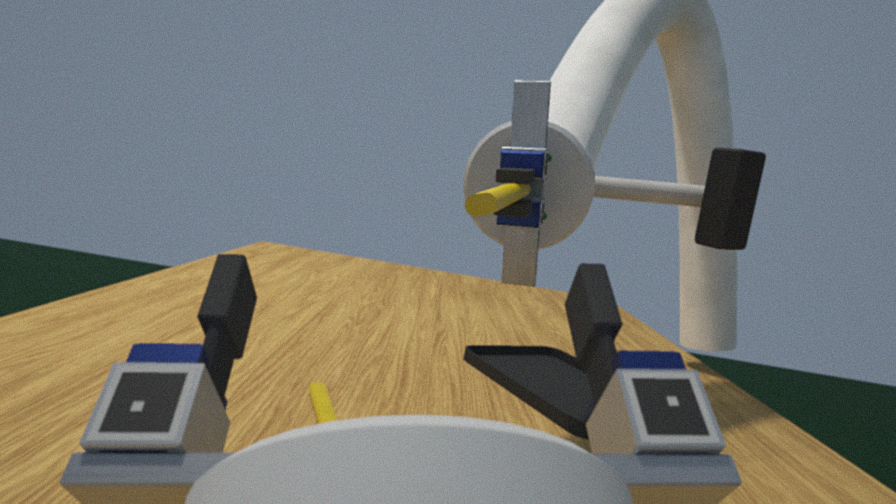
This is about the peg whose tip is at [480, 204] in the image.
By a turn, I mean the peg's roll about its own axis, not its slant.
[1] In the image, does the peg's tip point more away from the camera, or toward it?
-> toward
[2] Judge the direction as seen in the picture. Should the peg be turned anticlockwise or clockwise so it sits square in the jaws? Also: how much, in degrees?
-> clockwise, 12°
